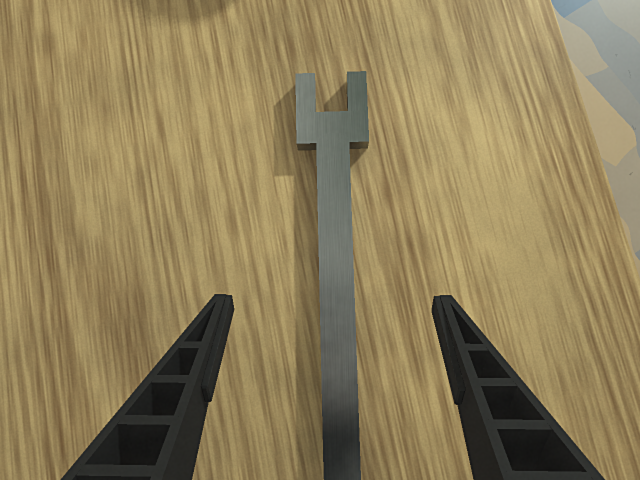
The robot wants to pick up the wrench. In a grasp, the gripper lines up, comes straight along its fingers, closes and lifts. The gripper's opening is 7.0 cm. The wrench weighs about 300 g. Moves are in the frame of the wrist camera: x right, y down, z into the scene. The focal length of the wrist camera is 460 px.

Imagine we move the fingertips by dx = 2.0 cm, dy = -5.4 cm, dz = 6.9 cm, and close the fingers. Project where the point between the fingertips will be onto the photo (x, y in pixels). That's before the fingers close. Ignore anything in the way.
(367, 175)

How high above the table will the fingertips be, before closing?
1.0 cm

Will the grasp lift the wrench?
Yes

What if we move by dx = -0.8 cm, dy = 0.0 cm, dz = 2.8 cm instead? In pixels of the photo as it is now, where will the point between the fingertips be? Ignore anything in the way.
(311, 292)

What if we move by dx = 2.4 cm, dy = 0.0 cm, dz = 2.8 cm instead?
(388, 293)

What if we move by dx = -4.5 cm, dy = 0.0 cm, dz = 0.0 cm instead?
(203, 302)

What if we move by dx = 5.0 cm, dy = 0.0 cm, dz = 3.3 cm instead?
(447, 291)
